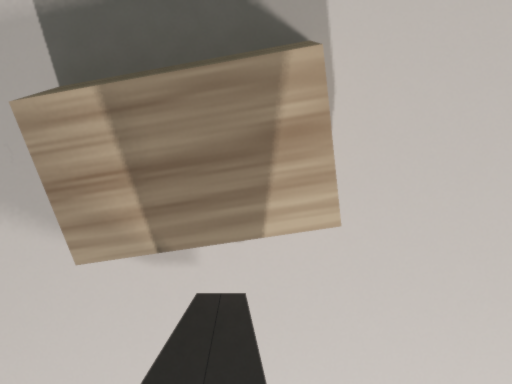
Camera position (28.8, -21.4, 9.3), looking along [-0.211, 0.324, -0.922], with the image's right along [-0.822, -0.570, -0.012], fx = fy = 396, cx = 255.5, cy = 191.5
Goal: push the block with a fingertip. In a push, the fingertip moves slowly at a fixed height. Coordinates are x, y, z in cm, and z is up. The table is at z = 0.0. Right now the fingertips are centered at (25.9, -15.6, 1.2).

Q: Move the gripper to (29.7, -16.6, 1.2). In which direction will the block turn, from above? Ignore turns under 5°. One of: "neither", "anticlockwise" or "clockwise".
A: clockwise

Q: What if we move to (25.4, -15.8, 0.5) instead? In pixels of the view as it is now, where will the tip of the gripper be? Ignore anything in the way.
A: (244, 288)
